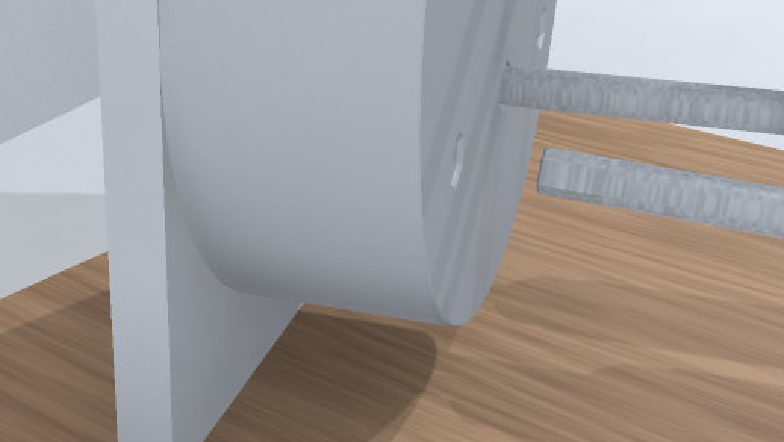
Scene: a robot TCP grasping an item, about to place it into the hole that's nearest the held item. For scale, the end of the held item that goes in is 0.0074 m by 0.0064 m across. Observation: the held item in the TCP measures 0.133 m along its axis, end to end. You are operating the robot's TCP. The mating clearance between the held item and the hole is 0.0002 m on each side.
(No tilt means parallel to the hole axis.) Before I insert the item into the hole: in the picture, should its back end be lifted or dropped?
Lifted
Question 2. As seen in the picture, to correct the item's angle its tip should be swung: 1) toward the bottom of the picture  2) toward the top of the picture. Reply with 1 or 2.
1
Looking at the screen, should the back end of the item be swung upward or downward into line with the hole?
upward
